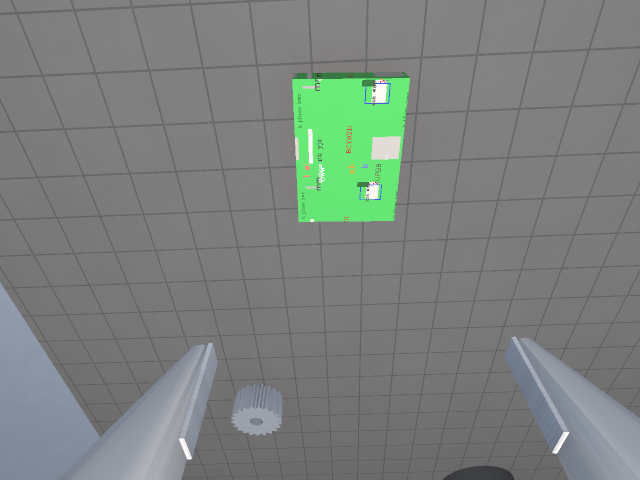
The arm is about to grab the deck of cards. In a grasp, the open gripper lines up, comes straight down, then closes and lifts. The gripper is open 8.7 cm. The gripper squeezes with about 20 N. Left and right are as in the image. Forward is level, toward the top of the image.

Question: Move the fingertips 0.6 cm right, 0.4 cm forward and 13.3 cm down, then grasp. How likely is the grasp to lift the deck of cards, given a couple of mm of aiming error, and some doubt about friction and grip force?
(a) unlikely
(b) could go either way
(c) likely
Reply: b
